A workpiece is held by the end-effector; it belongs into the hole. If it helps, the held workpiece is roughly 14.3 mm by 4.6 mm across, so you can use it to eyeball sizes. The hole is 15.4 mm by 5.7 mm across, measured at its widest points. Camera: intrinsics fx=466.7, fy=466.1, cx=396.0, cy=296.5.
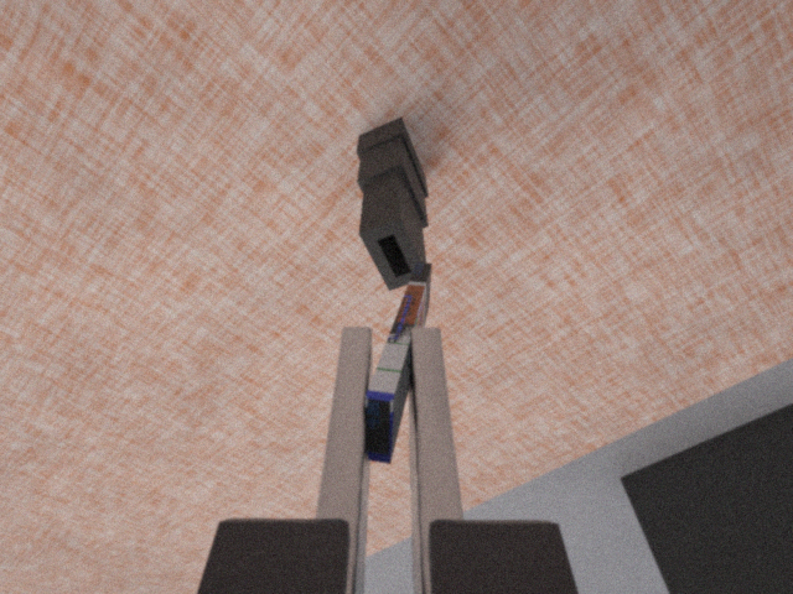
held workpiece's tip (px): (422, 285)
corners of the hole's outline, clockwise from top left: (376, 240), (393, 234), (411, 272), (395, 277)
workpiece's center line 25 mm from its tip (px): (410, 324)
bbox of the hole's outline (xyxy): [376, 234, 411, 277]
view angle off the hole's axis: 32.2°
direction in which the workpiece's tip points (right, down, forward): [0.17, -0.42, 0.89]
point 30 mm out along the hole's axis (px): (395, 316)
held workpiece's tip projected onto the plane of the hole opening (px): (420, 258)
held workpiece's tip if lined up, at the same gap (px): (395, 283)
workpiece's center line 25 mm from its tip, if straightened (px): (428, 342)
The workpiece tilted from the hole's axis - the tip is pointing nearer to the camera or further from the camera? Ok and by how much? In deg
12.8° further
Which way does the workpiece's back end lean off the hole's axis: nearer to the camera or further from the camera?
nearer
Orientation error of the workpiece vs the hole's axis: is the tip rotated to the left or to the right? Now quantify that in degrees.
9.6° right
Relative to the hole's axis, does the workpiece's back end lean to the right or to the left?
left
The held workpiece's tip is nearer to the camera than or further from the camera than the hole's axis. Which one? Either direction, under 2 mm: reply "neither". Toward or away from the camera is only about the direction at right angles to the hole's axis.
neither
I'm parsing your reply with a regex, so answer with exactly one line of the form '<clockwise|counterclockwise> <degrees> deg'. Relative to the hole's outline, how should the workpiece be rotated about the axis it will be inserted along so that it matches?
counterclockwise 23.6 deg
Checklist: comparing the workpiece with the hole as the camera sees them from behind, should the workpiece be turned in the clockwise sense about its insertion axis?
No
